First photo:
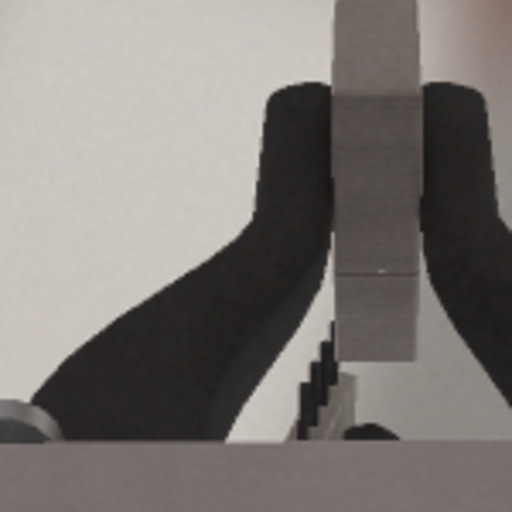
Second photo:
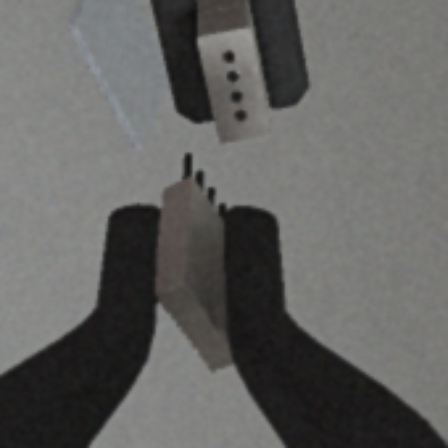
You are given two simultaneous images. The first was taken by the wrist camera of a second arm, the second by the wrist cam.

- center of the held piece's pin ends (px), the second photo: (205,181)
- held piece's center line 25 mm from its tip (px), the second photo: (199,325)
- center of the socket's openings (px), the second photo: (234,86)

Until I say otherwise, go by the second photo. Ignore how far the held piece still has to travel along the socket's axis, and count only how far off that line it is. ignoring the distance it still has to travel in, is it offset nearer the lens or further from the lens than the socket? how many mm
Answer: further from the lens, 6.9 mm
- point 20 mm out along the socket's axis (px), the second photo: (239,162)
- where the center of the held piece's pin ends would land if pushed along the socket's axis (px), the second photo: (205,141)
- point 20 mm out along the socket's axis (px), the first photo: (376,488)
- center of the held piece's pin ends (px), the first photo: (320,354)

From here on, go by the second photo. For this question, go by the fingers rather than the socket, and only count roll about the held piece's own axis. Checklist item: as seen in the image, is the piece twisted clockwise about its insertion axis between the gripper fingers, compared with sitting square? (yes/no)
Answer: No

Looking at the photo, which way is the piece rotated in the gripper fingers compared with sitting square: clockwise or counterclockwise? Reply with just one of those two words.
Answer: counterclockwise
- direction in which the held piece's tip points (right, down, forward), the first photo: [0.06, -0.84, -0.54]
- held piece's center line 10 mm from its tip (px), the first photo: (317,433)
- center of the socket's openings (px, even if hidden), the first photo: (376,302)

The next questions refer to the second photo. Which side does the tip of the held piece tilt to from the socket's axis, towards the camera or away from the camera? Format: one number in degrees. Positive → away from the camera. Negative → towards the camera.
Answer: -6

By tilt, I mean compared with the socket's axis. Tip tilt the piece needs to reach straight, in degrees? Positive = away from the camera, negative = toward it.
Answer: +6°
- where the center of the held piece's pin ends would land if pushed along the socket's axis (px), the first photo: (318,254)

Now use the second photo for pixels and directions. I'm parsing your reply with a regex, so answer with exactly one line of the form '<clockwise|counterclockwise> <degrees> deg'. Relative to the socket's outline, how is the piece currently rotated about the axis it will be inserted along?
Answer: counterclockwise 19 deg
